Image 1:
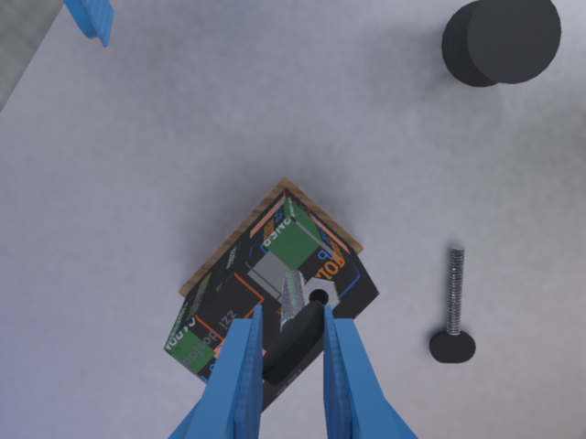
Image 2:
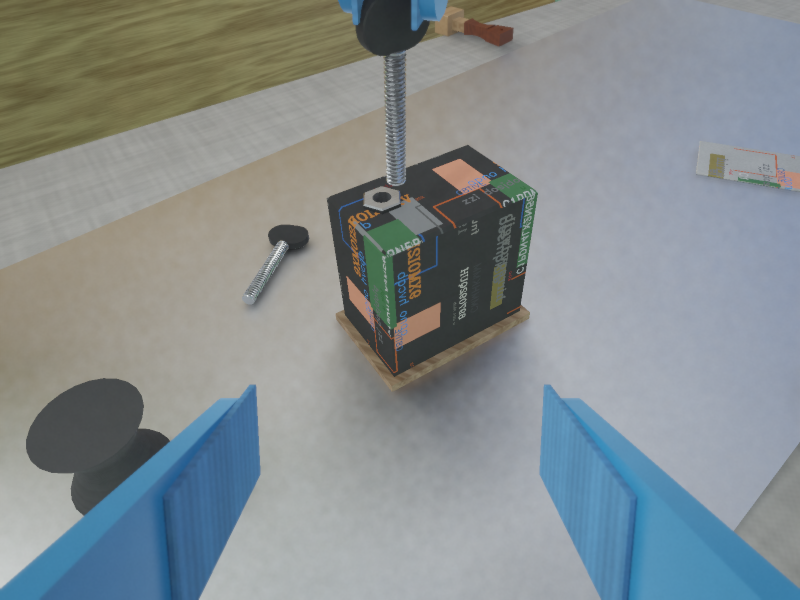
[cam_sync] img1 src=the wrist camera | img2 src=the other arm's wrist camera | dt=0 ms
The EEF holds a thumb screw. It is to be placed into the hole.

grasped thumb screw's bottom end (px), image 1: x=293, y=278
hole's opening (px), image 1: x=318, y=298
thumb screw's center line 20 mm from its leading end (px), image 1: x=293, y=307
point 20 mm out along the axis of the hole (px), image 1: x=326, y=327
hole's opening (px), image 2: x=381, y=197
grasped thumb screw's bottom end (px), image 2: x=396, y=180
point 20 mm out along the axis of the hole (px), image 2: x=376, y=131
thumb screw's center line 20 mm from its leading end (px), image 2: x=395, y=105
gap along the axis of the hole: 12.1 mm
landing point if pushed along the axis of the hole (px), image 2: x=398, y=219
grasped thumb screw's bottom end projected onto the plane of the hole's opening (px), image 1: x=291, y=264
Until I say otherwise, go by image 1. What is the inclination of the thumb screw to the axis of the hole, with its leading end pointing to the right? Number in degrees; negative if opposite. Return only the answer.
2
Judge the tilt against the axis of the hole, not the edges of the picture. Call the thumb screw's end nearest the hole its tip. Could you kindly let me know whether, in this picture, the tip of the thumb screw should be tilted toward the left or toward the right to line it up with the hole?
The tip should be tilted toward the left.
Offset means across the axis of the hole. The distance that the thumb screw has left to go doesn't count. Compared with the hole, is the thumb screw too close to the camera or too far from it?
Too close
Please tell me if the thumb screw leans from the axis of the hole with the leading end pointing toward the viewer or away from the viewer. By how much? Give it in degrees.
1 deg away
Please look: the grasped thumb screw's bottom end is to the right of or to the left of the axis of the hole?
left
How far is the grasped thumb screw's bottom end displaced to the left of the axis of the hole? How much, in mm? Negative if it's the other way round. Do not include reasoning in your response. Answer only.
5.3
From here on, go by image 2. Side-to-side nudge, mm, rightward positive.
-4.1 mm
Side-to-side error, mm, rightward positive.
4.1 mm
